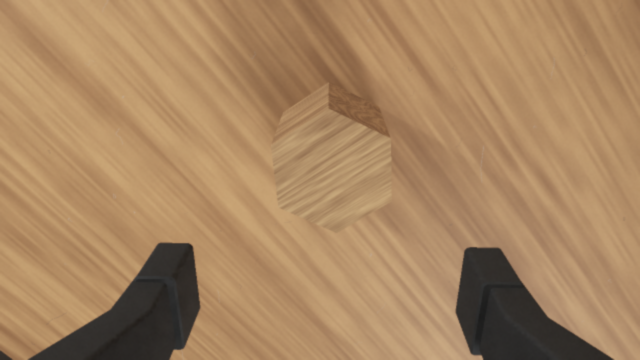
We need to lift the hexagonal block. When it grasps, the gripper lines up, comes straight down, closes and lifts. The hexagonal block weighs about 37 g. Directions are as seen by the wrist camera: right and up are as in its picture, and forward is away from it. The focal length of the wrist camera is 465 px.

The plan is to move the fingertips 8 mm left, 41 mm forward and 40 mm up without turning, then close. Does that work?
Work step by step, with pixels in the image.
Open fingertips: (204, 149) and (406, 151)
Their height above the table: 26 mm
Way in: clear.
The fingers overlap it by 17 mm from their tips.
Width at the pads: 40 mm
Once gripped, the pads press on it head-on.
Weight: about 37 g
Center of mass: (332, 153), 3 mm horizontally from the middle of where it's gripped
The pads can hold that.
Answer: Yes

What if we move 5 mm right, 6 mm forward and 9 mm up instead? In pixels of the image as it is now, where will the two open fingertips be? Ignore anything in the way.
(217, 242) and (468, 246)

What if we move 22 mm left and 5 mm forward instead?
(130, 273) and (381, 277)

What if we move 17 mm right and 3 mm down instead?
(254, 286) and (516, 290)

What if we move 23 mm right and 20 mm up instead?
(276, 208) and (538, 211)

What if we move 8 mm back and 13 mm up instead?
(190, 237) and (467, 241)

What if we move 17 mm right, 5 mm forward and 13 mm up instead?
(255, 232) and (509, 236)
